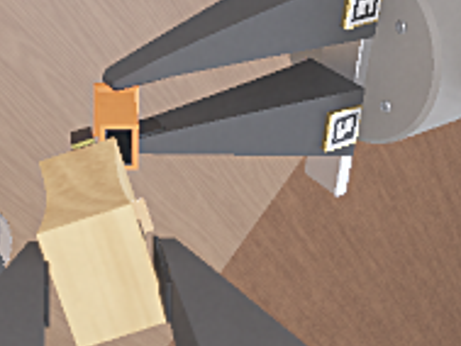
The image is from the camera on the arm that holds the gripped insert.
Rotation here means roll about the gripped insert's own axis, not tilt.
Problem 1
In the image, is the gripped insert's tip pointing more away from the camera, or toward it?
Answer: away

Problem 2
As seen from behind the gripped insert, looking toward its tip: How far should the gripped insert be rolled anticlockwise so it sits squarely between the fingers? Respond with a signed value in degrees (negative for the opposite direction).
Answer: -18

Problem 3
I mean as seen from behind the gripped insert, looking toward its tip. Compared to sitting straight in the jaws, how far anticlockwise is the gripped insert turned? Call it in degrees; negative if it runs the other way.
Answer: 18

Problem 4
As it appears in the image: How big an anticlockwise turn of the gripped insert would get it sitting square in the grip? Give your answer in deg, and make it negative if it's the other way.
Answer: -18

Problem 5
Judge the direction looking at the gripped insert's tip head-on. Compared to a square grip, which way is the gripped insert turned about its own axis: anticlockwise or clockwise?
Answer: clockwise
